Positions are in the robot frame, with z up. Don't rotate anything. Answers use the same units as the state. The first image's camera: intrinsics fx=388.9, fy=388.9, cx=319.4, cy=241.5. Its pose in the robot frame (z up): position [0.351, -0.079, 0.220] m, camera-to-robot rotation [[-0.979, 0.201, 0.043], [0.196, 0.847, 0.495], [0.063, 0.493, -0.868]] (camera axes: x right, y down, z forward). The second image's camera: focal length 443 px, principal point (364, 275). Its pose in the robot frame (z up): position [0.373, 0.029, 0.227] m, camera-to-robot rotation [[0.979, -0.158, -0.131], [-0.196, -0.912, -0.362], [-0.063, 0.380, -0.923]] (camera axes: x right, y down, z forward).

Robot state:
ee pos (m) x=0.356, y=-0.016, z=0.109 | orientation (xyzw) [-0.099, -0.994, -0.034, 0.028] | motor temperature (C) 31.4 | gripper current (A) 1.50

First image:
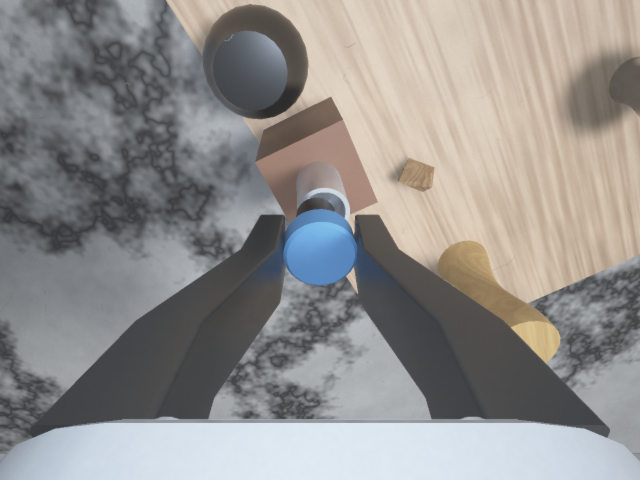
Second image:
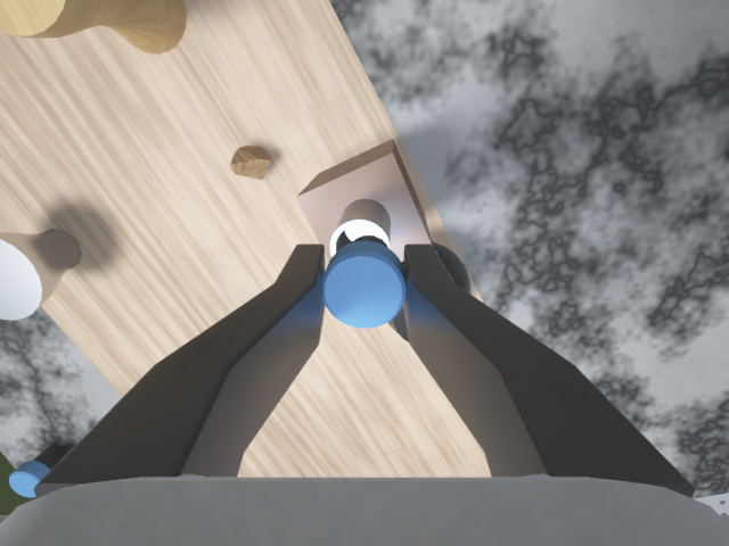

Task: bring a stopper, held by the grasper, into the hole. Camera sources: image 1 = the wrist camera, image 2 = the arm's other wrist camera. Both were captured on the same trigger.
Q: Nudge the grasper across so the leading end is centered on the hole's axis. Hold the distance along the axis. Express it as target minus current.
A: x=-0.003, y=0.002, z=0.000
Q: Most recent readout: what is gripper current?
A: 1.50 A
